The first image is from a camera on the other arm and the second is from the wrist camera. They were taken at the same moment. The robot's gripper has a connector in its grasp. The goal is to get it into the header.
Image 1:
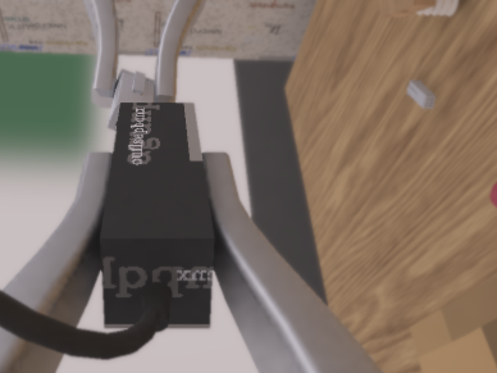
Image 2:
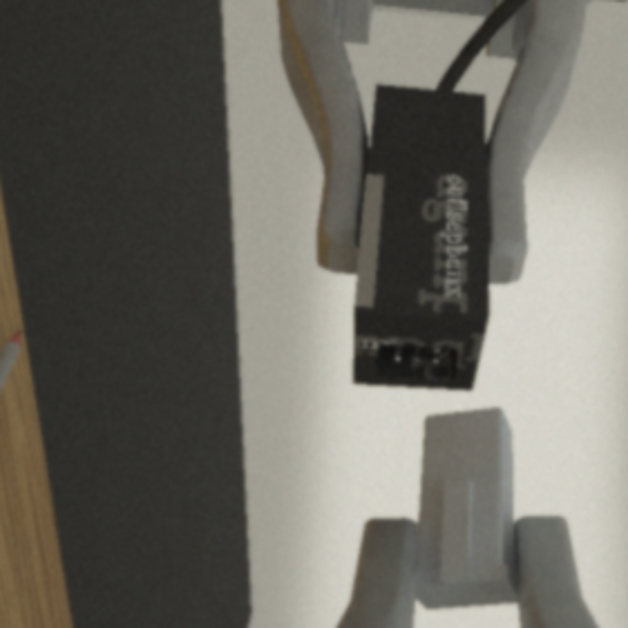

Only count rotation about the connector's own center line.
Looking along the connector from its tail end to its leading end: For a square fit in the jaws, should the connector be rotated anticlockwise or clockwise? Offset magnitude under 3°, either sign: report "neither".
clockwise

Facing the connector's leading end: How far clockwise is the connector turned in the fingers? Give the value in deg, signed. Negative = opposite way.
+14.5

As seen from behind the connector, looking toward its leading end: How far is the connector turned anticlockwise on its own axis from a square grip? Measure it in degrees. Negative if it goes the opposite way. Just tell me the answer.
+14.5
